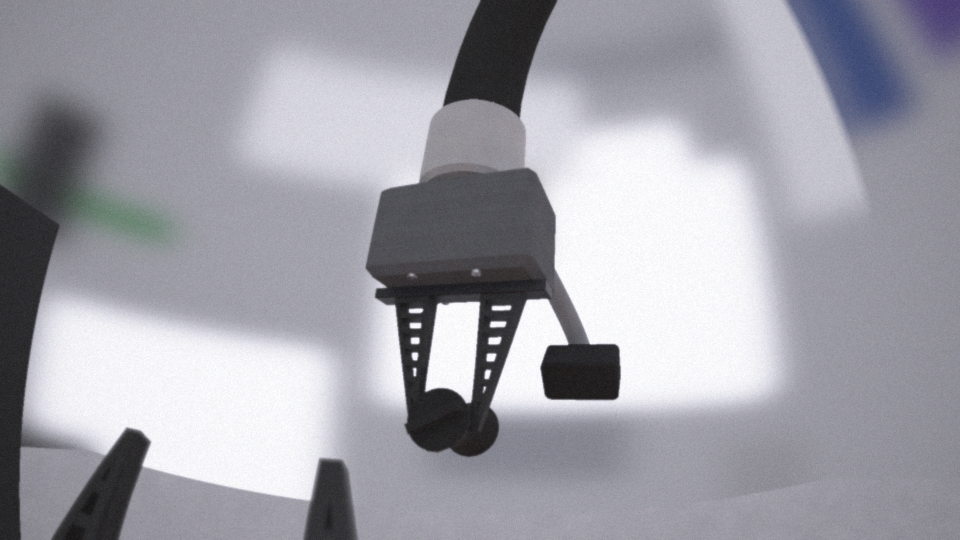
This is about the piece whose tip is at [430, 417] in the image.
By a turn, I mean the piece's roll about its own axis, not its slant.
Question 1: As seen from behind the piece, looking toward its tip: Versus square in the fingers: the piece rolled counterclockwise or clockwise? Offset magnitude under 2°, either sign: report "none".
clockwise
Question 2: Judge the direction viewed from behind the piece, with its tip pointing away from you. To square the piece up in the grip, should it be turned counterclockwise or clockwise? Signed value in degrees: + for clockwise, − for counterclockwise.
-28
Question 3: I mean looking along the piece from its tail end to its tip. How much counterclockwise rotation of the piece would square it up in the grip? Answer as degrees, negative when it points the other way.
28
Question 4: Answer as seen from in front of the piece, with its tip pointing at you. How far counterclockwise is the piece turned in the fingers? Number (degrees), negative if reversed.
28
